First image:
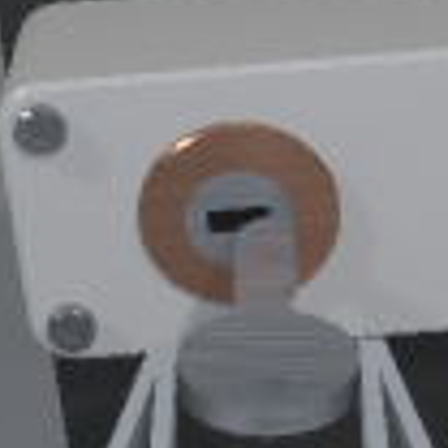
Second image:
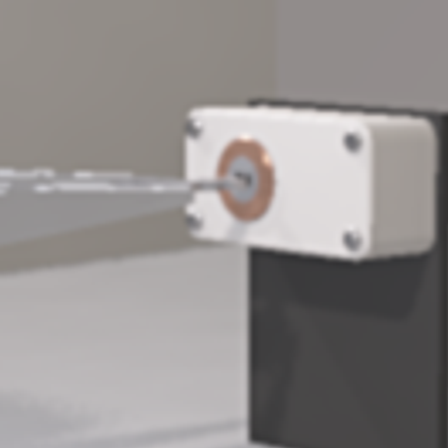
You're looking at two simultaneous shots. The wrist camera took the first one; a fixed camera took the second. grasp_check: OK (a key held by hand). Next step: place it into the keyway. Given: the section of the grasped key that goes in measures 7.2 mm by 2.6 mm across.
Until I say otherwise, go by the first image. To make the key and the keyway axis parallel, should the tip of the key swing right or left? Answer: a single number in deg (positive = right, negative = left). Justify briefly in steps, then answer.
Tip at [266, 228]
30 mm back along its center line: [267, 359]
If it were straight, that would be at [267, 359]
The difference has a component of 0.0 px right
At about 9.31 px/mm, that's 0.0 / 9.31 = 0.0 mm
Its back end leans asin(0.0 / 30) = 0° that way
=> 0
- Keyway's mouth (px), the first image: [239, 219]
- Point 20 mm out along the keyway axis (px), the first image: [238, 303]
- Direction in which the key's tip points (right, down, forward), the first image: [0.00, -0.50, 0.87]
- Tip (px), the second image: [246, 182]
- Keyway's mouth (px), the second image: [242, 179]
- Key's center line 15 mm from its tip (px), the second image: [205, 185]
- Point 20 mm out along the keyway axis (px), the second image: [187, 183]
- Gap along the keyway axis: 1.5 mm
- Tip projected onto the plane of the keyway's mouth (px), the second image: [250, 182]
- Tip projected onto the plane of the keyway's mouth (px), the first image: [266, 222]
